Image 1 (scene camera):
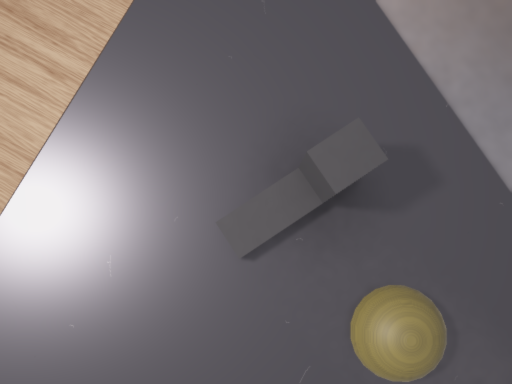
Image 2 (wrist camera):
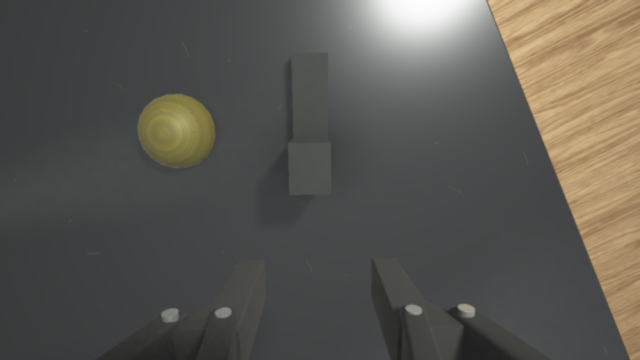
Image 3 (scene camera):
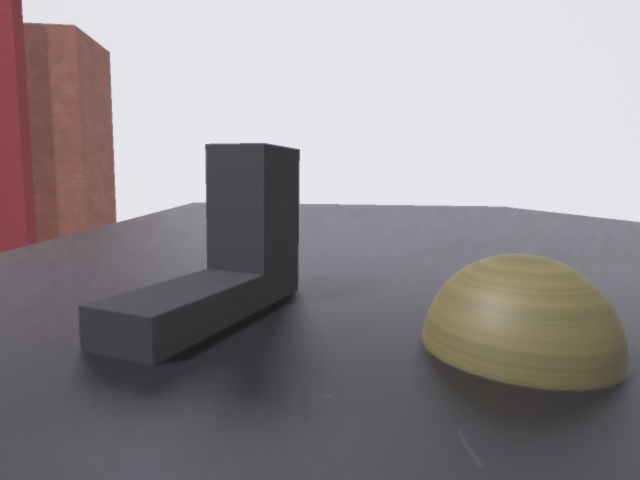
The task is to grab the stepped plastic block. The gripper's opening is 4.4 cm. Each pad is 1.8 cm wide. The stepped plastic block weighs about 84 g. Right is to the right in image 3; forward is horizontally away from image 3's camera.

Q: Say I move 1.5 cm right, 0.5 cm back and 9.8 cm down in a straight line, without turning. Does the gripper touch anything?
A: No.
